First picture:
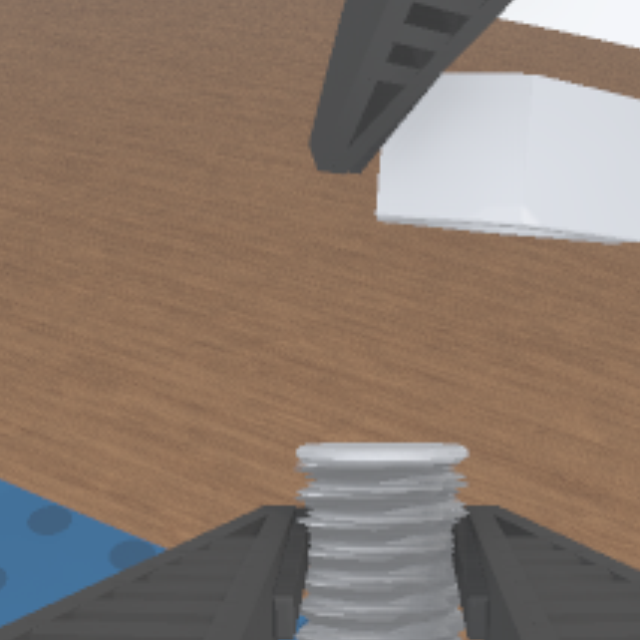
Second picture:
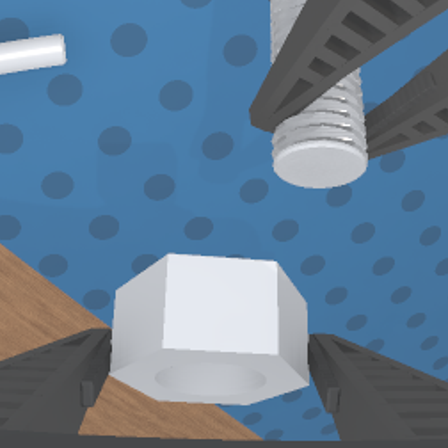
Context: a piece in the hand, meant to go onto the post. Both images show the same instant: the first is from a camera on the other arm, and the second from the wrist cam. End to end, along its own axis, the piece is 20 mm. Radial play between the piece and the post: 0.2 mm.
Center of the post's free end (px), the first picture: [381, 445]
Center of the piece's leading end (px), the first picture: [502, 229]
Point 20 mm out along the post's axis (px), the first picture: [381, 296]
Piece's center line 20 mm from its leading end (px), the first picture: [513, 101]
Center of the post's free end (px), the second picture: [320, 168]
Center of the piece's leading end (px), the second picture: [212, 295]
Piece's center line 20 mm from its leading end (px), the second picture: [210, 378]
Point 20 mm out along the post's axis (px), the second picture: [322, 245]
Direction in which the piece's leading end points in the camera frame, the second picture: [0.02, -0.92, 0.40]
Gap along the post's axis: 32.0 mm
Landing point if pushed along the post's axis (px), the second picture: [216, 171]
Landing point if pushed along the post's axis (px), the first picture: [502, 440]
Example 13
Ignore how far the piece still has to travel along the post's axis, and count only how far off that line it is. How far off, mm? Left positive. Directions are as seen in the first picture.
-17.3 mm
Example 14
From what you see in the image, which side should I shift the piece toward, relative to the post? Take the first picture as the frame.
The left
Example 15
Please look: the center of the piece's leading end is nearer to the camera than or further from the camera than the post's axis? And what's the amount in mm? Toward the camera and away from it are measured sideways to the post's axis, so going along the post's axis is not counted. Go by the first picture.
Further, 18.7 mm
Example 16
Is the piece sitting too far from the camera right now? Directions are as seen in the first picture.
Yes
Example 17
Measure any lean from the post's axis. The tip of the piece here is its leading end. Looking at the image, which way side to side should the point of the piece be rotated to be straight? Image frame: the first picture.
Right
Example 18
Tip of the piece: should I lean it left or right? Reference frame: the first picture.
Right.
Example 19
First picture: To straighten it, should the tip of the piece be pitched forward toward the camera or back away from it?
The tip should be pitched forward toward the camera.
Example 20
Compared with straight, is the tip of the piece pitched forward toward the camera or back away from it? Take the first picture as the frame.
The tip is pitched back away from the camera.
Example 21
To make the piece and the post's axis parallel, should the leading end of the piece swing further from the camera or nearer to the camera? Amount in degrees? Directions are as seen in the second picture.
Nearer, 8°
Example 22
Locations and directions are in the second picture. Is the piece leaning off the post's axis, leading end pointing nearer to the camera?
No
